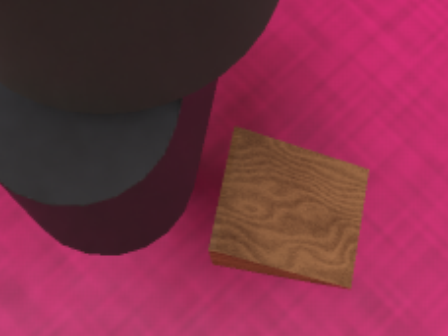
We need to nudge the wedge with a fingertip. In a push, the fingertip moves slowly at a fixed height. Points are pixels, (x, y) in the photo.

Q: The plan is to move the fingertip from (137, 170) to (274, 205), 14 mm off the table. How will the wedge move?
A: It slides along with almost no turn.

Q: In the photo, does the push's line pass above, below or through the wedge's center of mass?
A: Through it

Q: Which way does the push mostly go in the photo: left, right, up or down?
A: right
